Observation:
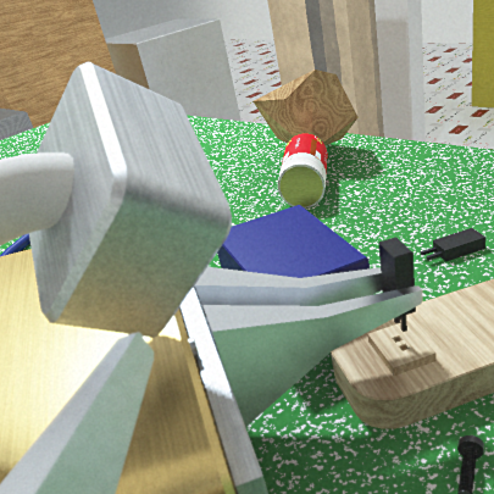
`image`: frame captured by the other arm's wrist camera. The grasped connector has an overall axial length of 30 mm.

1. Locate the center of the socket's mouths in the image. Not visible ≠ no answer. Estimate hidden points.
[400, 343]
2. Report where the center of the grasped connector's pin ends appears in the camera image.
[400, 326]
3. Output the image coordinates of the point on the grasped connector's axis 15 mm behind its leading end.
[398, 287]
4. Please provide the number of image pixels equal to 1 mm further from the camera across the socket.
1.9
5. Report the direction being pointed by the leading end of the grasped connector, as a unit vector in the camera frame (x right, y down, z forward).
[0.10, 0.81, 0.58]
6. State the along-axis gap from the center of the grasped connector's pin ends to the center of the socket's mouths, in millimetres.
6.8
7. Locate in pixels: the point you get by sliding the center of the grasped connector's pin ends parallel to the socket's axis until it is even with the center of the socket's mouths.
[401, 342]
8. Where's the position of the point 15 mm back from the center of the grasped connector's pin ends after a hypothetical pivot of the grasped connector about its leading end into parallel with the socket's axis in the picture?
[398, 287]
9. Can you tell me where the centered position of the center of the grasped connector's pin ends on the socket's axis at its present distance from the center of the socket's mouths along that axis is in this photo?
[399, 326]
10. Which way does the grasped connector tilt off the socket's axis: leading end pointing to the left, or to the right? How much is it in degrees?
0°
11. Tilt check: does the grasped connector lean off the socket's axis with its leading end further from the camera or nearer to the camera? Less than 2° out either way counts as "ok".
ok
